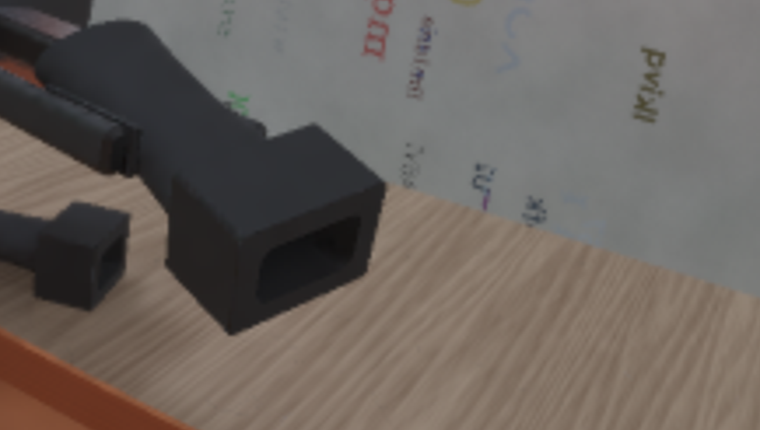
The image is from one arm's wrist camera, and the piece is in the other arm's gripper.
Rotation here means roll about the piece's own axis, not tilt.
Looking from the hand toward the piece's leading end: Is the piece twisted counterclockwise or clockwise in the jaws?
Clockwise

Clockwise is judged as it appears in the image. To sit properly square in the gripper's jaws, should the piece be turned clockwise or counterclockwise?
Clockwise

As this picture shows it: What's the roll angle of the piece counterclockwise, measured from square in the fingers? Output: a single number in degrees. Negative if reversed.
+16.9
